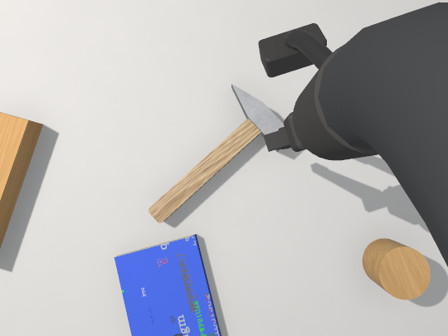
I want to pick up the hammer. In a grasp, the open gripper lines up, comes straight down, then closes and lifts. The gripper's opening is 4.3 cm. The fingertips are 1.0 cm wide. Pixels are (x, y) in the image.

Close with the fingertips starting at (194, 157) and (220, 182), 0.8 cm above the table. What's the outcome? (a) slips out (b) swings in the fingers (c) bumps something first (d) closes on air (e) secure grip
b
